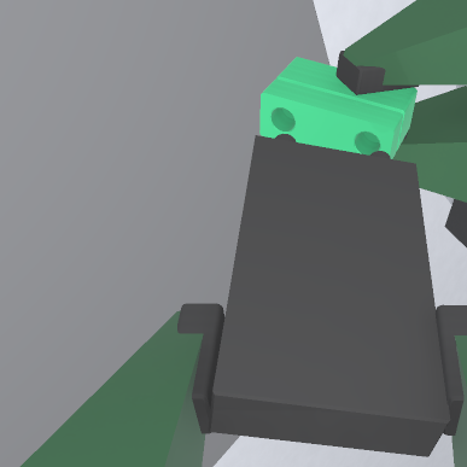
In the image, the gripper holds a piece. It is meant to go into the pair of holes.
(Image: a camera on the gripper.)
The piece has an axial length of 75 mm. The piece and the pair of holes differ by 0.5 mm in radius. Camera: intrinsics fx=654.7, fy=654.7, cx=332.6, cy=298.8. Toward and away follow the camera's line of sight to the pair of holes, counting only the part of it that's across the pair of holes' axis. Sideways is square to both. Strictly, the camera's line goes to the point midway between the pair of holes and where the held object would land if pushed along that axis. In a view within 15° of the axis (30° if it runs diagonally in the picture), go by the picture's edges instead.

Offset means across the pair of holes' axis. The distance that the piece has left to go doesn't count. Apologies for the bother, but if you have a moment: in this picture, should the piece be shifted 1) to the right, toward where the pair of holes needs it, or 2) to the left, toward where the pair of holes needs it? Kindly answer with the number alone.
2
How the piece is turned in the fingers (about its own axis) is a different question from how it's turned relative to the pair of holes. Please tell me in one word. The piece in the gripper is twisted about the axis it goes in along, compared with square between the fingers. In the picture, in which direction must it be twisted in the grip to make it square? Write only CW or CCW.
CCW
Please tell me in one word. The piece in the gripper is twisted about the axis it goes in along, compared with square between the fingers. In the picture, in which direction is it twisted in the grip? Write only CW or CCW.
CW
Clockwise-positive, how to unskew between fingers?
-11°
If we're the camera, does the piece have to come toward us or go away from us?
away from us
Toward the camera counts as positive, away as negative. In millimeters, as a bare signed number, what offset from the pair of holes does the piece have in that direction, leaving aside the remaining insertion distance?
4.4
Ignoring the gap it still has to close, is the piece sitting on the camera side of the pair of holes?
Yes
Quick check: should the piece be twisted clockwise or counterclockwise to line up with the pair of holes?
counterclockwise
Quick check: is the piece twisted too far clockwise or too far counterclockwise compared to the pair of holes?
clockwise
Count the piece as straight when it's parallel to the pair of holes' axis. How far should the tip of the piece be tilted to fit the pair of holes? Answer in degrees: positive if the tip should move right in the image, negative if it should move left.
+18°
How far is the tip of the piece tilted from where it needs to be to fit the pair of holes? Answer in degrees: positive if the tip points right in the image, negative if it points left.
-18°
